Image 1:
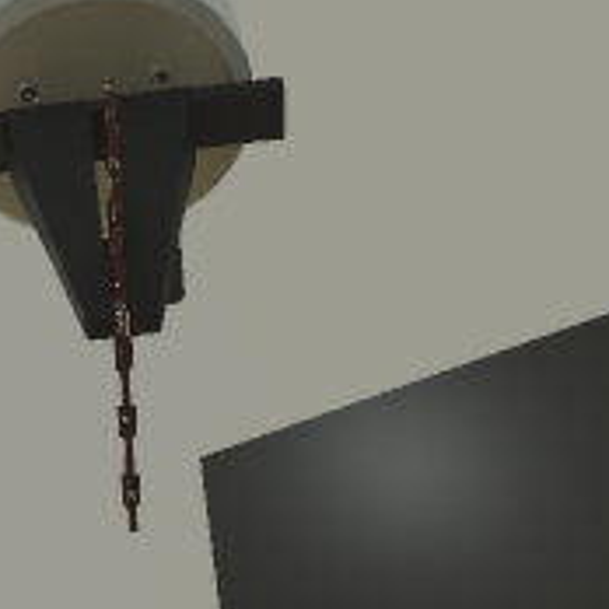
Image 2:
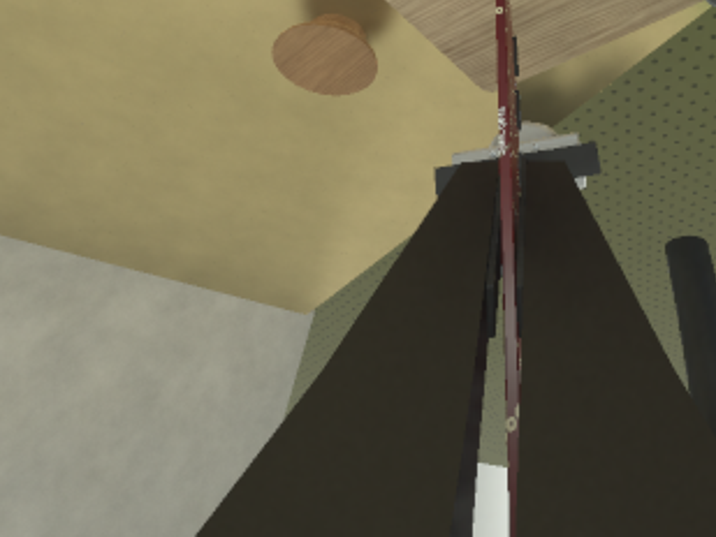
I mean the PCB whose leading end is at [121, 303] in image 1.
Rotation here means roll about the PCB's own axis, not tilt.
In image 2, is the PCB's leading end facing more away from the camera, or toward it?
Away
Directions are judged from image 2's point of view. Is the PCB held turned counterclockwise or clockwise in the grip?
Counterclockwise
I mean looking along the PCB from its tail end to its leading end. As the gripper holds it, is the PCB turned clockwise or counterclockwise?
Counterclockwise
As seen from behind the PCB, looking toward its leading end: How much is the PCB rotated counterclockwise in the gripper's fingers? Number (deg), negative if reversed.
3.2
